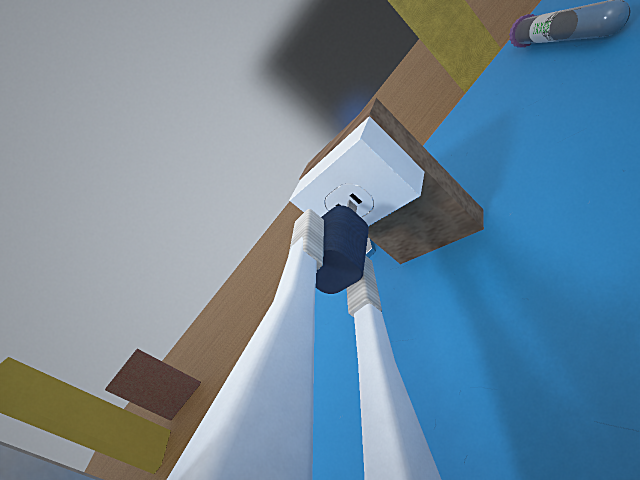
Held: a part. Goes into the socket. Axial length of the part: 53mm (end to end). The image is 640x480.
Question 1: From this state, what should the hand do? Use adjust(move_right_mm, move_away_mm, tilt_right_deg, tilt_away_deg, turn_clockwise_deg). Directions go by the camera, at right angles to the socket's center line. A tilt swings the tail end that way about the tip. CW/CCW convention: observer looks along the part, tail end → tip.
adjust(0.9, -1.6, -4, 10, -2)
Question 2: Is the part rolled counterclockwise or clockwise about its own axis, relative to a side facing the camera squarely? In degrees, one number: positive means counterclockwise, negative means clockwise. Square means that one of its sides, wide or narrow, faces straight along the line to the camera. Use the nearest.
-34
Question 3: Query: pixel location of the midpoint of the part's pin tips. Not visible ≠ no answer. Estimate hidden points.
[344, 209]
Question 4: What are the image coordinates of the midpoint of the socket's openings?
[348, 203]
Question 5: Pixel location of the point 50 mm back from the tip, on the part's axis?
[331, 268]
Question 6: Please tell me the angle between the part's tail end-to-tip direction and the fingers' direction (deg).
13°
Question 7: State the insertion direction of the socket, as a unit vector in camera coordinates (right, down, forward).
[0.30, -0.72, 0.63]
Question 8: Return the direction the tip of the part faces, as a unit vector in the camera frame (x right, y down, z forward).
[0.19, -0.63, 0.75]
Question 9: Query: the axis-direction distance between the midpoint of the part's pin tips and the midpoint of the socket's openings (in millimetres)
3.8 mm
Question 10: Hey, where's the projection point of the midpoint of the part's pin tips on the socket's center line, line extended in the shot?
[347, 208]
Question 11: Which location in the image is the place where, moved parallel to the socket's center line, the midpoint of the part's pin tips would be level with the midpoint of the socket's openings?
[346, 205]
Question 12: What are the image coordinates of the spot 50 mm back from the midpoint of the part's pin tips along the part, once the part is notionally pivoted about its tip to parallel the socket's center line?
[319, 276]
